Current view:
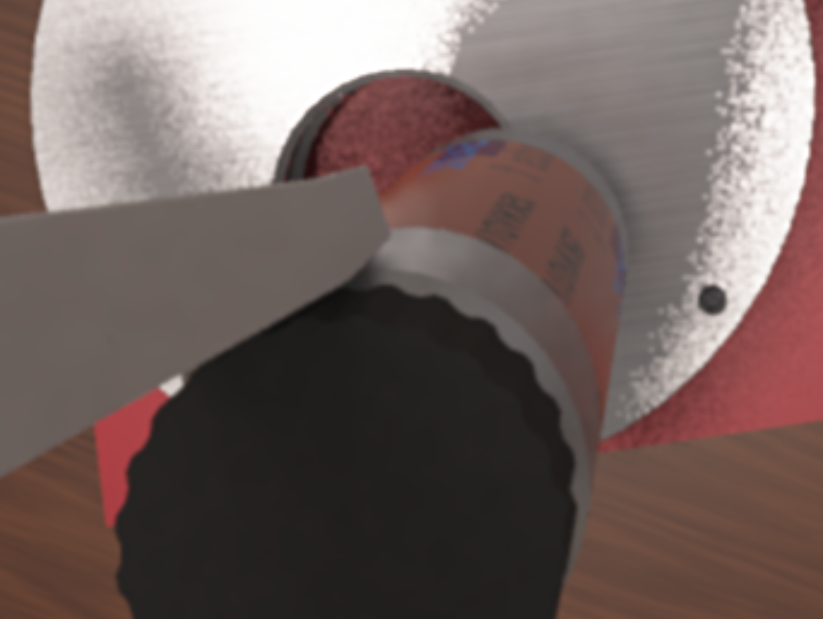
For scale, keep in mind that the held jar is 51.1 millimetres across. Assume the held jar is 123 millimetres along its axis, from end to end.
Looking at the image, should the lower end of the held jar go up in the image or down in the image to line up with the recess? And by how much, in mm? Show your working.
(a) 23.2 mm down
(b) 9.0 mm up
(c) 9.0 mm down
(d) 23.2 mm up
Leading end at (505, 250), recess at (401, 198)
Gap along the axis ≈ 9.3 mm
Pushed straight in, it lands at (511, 240)
Its miss has a component of 42.5 px down in the image
Scale that way ≈ 4.7 px/mm
Offset = 42.5 / 4.7 = 9.0 mm
Answer: b
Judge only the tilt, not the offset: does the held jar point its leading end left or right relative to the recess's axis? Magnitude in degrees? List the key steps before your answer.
Leading end at (505, 250)
50 mm back along its center line: (462, 326)
If it were straight, that would be at (468, 317)
The difference has a component of 5.5 px left
At about 6.02 px/mm, that's 5.5 / 6.02 = 0.9 mm
Its tail end leans asin(0.9 / 50) = 1° that way, so its leading end points right
Answer: right, 1 degree
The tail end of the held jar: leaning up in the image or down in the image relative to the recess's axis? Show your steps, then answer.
Leading end at (505, 250)
50 mm back along its center line: (462, 326)
If it were straight, that would be at (468, 317)
The difference has a component of 9.5 px down in the image
At about 6.1 px/mm, that's 9.5 / 6.1 = 1.6 mm
Its tail end leans asin(1.6 / 50) = 2° that way, so its leading end points up in the image
Answer: down
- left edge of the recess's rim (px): (279, 198)
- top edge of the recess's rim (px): (402, 76)
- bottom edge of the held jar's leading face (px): (505, 364)
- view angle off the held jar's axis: 16 degrees
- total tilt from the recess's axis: 2 degrees
